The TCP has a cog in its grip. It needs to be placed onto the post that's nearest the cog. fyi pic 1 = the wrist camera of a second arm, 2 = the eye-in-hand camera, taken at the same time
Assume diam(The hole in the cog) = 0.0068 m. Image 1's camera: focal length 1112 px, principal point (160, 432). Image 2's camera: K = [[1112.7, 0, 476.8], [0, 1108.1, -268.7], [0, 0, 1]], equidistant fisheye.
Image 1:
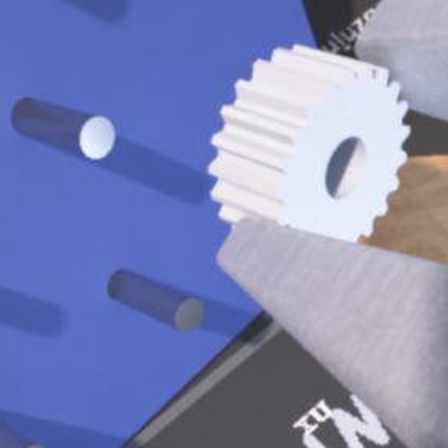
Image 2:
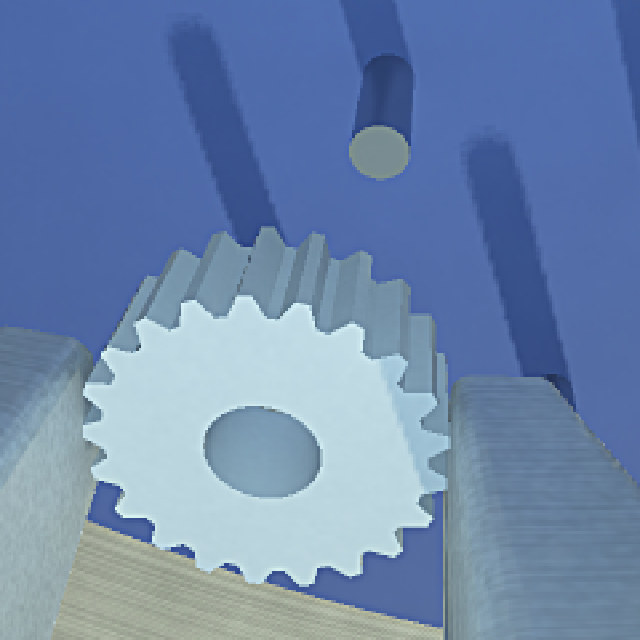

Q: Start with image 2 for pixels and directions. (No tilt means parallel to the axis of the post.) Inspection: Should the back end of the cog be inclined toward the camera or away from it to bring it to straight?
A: The back end should be inclined 7° away from the camera.
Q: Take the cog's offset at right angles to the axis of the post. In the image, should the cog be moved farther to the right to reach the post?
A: Yes
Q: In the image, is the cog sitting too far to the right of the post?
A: No
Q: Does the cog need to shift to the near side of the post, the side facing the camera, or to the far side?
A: near
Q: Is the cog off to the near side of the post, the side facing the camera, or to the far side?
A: far
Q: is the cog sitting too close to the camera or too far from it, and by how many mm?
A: too far from the camera, 2 mm
